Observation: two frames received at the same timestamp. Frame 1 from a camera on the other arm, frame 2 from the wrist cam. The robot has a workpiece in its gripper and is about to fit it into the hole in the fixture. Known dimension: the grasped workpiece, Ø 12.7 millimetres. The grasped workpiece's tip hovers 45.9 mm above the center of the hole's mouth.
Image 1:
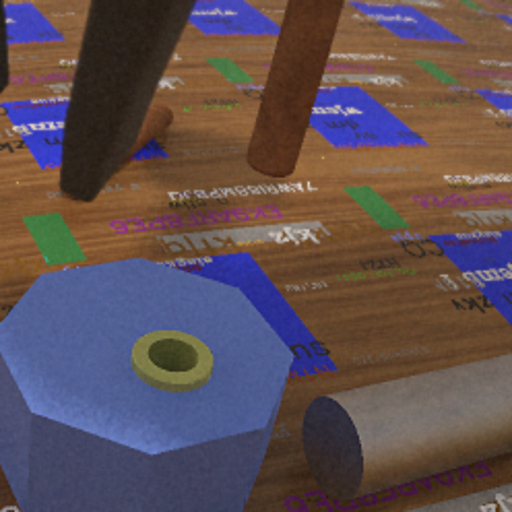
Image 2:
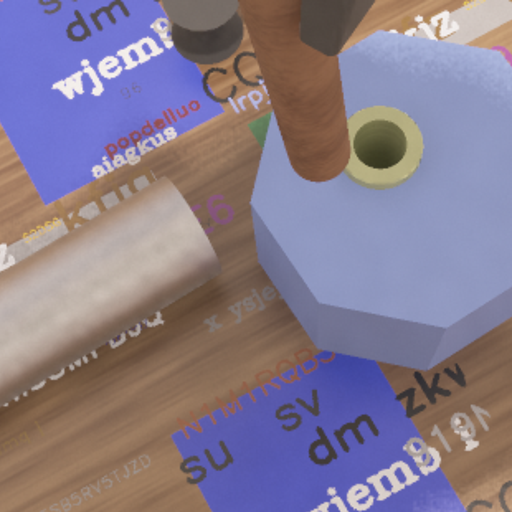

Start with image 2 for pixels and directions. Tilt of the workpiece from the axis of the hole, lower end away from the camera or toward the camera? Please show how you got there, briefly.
If it were straight, the workpiece would be seen about 26° from end-on
It's seen about 20° from end-on
Its back end leans 26 - 20 = 6° toward the camera, so its lower end points away from the camera
So: Away

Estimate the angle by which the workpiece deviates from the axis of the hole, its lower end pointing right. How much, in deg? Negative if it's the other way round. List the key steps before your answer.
Lower end at (320, 154)
50 mm back along its center line: (294, 43)
If it were straight, that would be at (323, 8)
The difference has a component of 25.0 px left
At about 6.41 px/mm, that's 25.0 / 6.41 = 3.9 mm
Its back end leans asin(3.9 / 50) = 4° that way, so its lower end points right
So: +4

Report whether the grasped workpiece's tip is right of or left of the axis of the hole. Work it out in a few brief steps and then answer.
Lower end at (320, 154), hole at (380, 144)
Gap along the axis ≈ 45.9 mm
Pushed straight in, it lands at (318, 238)
Its miss has a component of 53.2 px left
Scale that way ≈ 3.99 px/mm
Offset = 53.2 / 3.99 = 13.3 mm
So: Left

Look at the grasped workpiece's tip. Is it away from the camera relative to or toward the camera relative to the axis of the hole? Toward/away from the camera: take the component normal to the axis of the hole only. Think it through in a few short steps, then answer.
Image 2: lower end at (320, 154), hole at (380, 144)
Image 1: lower end at (268, 169), hole at (173, 355)
Let g be the gap along the axis, d the offset away from image 2's camera, and s the offset to the right in image 2
s ≈ -13.3 mm
In image 2 it looks -3.5 mm out along the axis: 0.45 g + 0.89 d + 0.05 s = -3.5
In image 1 it looks 51.5 mm out along the axis: 0.77 g - 0.63 d + 0.07 s = 51.5
Solving: g = 46.3 mm, d = -26.6 mm
So: Toward
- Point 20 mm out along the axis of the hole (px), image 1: (184, 294)
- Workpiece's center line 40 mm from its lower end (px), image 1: (310, 22)
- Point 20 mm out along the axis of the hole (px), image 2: (386, 104)
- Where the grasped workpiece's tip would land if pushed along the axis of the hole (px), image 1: (238, 310)
